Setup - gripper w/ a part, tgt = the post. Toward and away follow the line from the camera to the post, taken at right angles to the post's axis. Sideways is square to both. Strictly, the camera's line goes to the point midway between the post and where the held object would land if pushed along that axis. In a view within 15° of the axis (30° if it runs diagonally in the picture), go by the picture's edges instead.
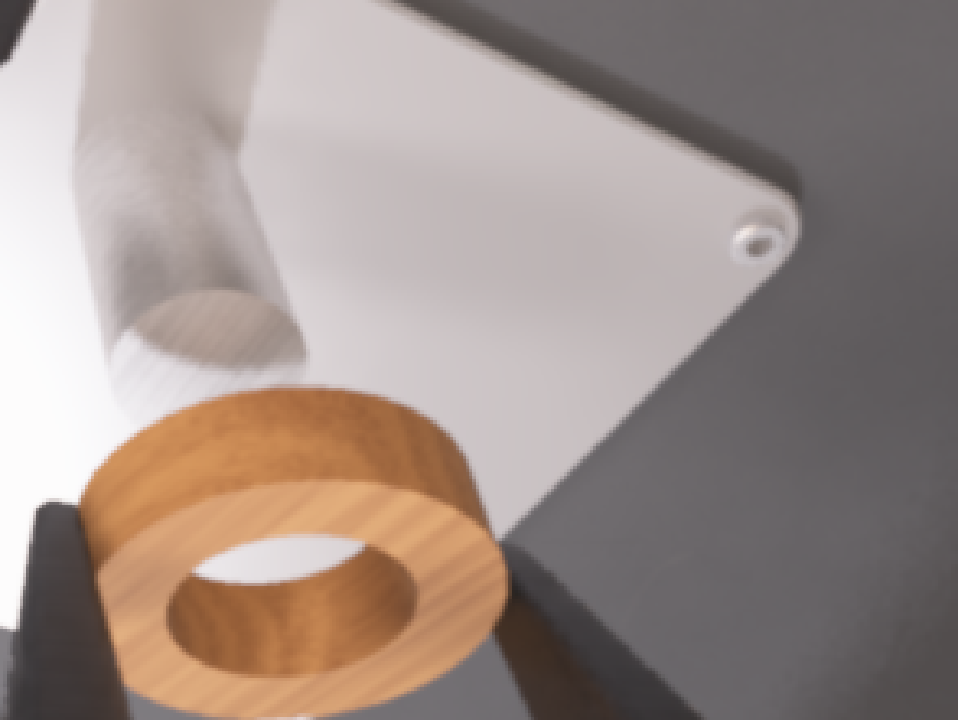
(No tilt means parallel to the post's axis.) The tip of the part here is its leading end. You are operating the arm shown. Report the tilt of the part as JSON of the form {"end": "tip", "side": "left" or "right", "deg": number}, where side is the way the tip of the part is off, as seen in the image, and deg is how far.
{"end": "tip", "side": "right", "deg": 2.9}
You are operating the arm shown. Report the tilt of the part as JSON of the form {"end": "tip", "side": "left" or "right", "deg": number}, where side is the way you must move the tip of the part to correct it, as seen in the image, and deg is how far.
{"end": "tip", "side": "left", "deg": 2.9}
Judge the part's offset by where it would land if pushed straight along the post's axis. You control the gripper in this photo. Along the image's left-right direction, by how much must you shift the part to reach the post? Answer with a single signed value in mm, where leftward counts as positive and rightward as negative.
+1 mm
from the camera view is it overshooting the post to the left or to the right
to the right
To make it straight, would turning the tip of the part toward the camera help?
No
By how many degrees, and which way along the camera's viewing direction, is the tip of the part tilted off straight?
8.8° toward the camera
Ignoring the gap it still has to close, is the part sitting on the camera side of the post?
No
